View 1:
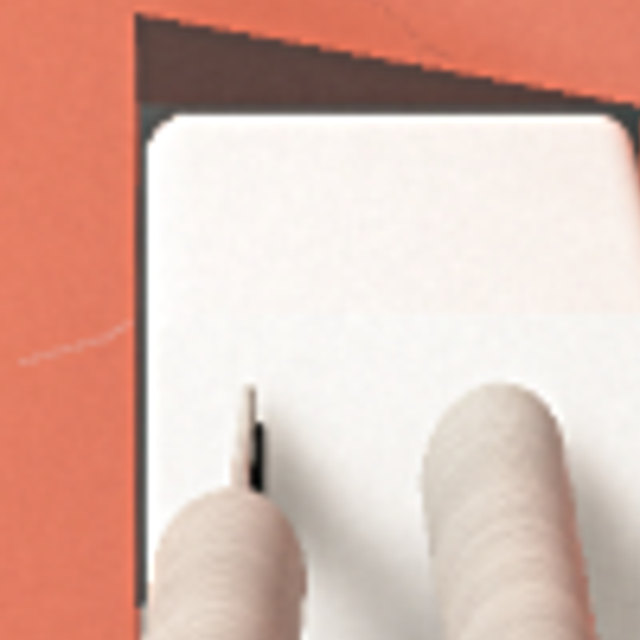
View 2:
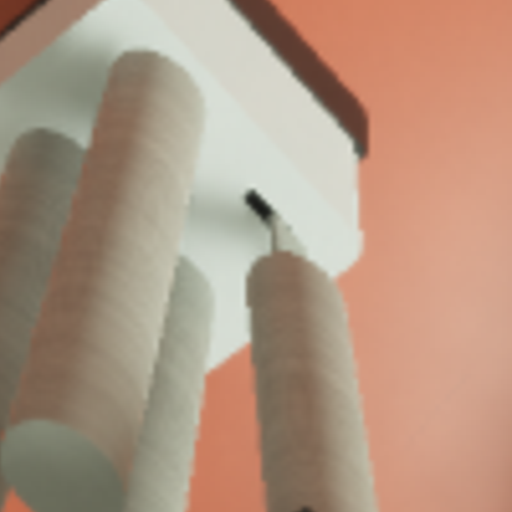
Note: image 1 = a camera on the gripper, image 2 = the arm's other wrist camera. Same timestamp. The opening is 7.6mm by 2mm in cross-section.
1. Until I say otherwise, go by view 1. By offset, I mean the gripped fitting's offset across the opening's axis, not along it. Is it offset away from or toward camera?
Toward
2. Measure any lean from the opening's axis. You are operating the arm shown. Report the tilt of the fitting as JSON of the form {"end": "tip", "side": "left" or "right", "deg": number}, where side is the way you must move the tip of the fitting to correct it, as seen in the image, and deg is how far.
{"end": "tip", "side": "left", "deg": 5}
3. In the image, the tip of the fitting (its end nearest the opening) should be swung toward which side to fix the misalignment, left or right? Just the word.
left
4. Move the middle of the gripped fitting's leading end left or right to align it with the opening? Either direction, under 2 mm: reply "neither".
neither
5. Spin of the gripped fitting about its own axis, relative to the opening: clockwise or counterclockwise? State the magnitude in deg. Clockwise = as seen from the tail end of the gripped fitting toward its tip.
Clockwise, 3°
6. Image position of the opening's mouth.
(249, 474)
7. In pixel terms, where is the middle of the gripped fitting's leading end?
(245, 430)
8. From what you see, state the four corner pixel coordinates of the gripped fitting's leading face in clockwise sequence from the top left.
(240, 382), (258, 384), (250, 476), (233, 475)
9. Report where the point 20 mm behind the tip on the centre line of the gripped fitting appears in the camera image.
(224, 610)
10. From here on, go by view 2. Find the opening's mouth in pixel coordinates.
(267, 214)
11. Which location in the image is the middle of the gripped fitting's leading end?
(287, 233)
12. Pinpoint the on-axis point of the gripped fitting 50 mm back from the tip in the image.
(318, 480)
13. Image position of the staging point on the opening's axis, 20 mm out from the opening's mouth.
(262, 303)
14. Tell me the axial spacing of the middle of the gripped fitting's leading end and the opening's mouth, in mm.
0.2 mm
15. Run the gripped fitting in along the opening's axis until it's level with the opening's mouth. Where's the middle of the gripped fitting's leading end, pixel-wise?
(288, 232)
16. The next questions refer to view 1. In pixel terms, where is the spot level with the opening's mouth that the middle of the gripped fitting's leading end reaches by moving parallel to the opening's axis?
(245, 428)
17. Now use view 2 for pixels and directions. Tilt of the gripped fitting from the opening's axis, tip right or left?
Left
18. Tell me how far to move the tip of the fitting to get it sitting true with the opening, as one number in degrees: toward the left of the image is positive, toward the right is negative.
-4°
